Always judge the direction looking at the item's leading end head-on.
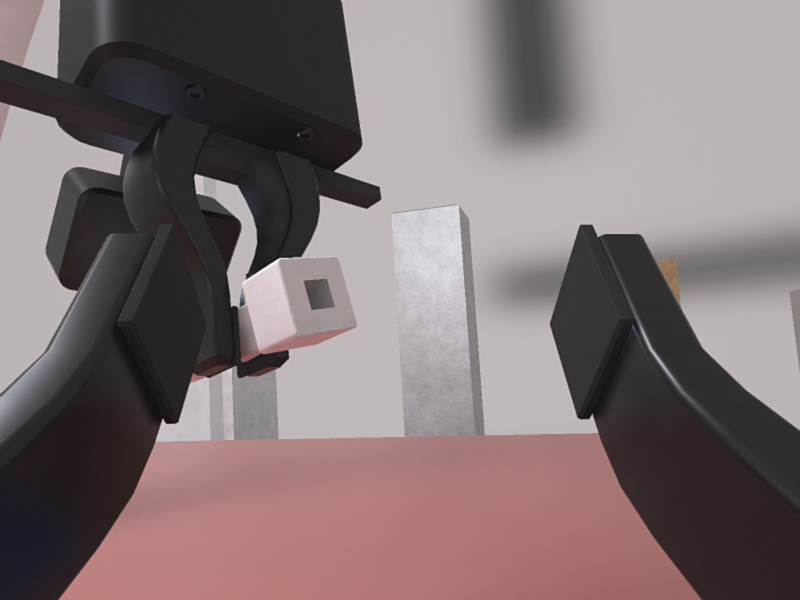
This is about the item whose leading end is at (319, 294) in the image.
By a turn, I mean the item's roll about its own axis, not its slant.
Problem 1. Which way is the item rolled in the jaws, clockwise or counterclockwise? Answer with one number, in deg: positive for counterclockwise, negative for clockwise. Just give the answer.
11
